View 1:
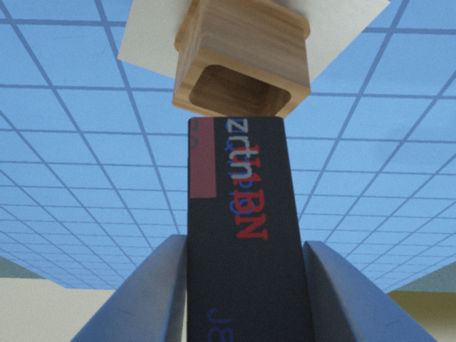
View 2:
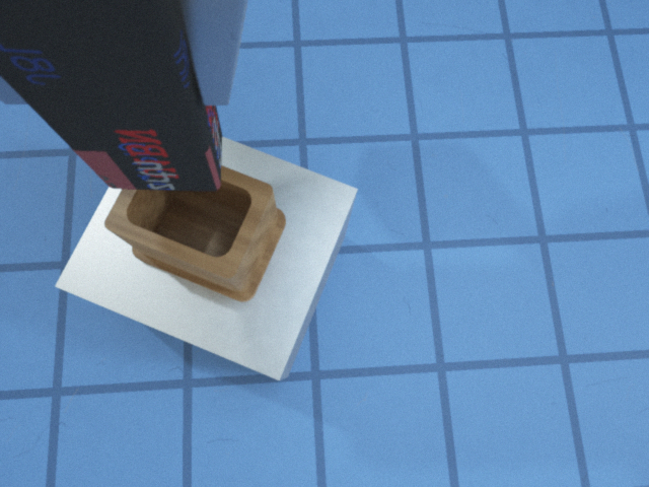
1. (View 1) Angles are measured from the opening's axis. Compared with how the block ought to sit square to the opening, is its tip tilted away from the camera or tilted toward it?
Toward it
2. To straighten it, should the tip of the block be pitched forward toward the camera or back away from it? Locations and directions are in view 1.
The tip should be pitched back away from the camera.
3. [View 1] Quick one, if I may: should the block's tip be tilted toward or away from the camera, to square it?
Away
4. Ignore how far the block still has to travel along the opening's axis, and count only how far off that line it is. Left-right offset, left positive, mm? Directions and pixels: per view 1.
1.2 mm
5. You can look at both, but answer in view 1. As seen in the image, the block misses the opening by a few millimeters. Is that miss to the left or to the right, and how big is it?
To the left, 1.2 mm
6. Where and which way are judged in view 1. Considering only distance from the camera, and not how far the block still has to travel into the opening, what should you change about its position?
Move it farther from the camera
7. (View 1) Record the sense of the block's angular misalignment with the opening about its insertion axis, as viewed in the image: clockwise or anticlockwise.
anticlockwise
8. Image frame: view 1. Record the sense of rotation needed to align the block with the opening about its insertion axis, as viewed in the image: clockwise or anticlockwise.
clockwise
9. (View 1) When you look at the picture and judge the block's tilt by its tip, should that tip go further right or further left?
The tip should go further right.
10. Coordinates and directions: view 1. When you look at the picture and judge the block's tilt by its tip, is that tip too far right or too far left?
The tip is too far left.
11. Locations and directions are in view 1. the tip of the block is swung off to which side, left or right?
left
